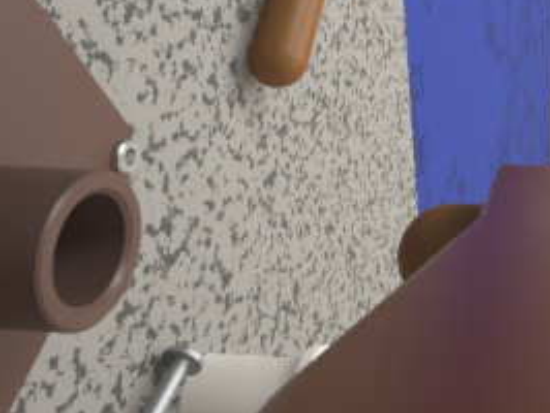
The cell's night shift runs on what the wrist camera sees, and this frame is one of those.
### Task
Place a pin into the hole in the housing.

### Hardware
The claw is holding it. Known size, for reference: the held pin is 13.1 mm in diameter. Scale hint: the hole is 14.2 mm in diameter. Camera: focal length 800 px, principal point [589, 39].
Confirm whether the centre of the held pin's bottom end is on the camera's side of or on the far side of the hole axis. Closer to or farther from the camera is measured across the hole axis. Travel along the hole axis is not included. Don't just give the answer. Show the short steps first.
Tip at [399, 254], hole at [95, 249]
Gap along the axis ≈ 38.7 mm
Pushed straight in, it lands at [108, 240]
Its miss has a component of 10.6 px away from the camera
Scale that way ≈ 4.79 px/mm
Offset = 10.6 / 4.79 = 2.2 mm
Answer: far side
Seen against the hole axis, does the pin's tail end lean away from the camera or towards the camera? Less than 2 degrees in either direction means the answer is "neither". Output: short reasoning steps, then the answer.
If it were straight, the pin would be seen about 75° from end-on
It's seen about 75° from end-on
Its tail end leans 75 - 75 = 0°
Answer: neither
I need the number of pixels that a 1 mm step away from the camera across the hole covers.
4.9
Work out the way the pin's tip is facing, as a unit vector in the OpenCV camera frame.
[-1.00, 0.00, 0.03]
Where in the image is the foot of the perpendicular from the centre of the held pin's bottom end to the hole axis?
[394, 264]
